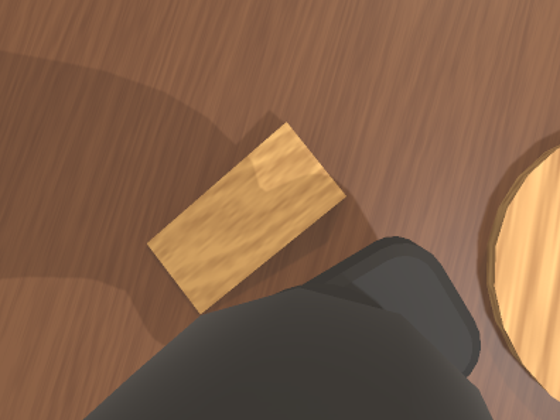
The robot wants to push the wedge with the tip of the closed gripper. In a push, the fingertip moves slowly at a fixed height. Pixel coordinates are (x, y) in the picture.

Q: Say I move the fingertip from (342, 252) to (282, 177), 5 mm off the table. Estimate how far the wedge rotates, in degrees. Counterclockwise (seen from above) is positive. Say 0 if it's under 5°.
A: 21
